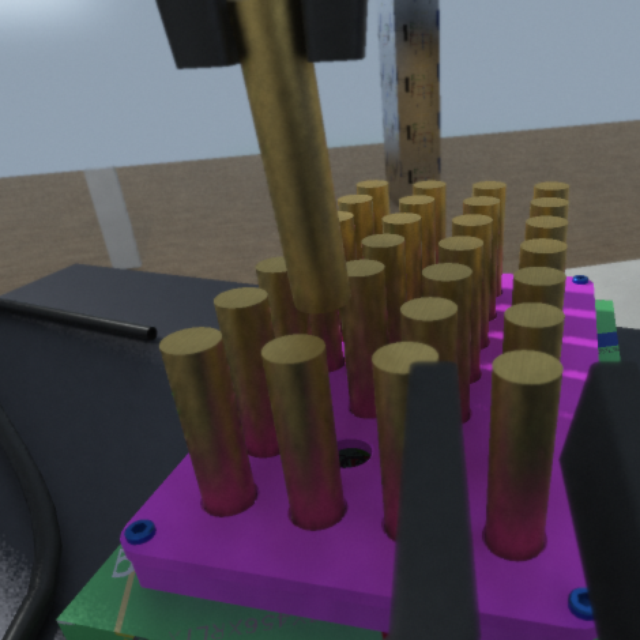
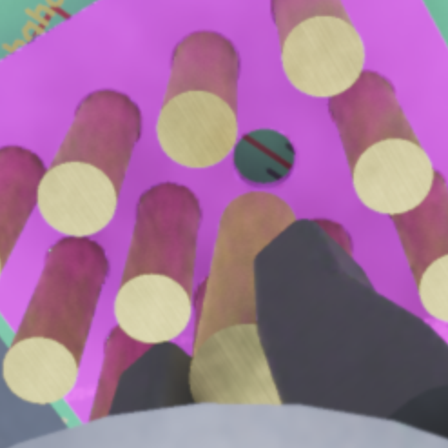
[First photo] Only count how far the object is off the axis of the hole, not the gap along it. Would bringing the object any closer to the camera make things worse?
Yes

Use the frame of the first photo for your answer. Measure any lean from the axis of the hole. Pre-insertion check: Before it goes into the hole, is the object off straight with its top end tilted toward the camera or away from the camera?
Its top end is tilted 5.4° toward the camera.

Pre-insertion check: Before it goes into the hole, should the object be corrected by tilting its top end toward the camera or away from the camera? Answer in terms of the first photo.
Its top end should be tilted 5.4° away from the camera.

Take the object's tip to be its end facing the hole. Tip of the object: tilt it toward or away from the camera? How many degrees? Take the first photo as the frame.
Toward, 5.4°

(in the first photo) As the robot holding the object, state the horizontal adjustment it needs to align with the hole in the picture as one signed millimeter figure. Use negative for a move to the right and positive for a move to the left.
-2 mm

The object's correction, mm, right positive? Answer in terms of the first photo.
2 mm

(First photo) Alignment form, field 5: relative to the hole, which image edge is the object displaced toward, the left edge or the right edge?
Left edge

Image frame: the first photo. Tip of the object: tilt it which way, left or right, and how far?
3.7° to the left

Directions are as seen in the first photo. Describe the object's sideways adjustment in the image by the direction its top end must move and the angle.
Right, 3.7°

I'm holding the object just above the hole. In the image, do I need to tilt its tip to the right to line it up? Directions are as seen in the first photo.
No
